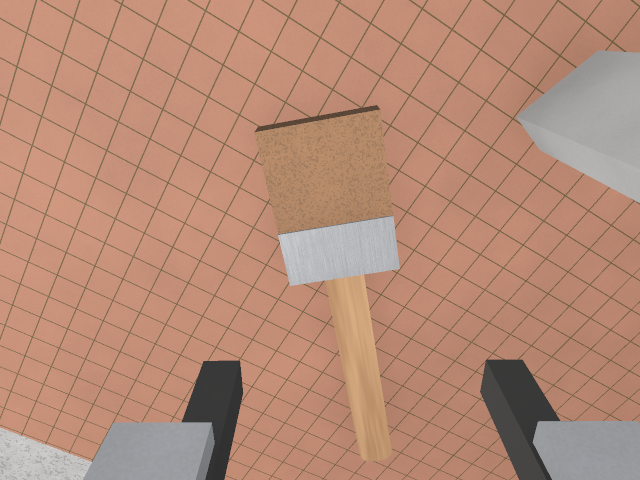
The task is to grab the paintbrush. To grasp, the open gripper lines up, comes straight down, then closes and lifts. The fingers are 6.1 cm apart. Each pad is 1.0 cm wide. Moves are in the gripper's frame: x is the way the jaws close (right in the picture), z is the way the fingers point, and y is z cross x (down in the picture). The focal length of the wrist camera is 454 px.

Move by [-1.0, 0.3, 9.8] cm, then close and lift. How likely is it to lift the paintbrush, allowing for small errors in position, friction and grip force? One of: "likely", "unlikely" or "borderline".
unlikely

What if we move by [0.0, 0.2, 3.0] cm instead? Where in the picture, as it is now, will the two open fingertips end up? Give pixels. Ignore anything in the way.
[257, 315] and [450, 314]

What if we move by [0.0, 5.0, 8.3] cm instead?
[278, 336] and [409, 336]

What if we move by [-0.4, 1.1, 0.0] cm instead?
[230, 407] and [460, 406]
